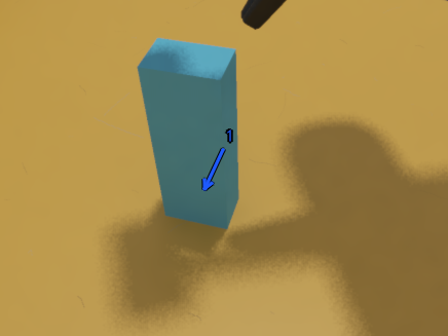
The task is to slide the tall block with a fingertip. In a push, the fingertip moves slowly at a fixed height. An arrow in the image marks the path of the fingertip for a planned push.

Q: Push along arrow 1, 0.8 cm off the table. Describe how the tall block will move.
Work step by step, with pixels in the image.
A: The push goes from (223, 149) to (204, 188).
In the image, it goes mostly down.
The center of mass is at (196, 143). Projected to the push's height, it's at (201, 197).
The push's line passes through the center of mass.
Pushing down, through the center of mass, slides it with almost no turn.
Answer: It slides along with almost no turn.
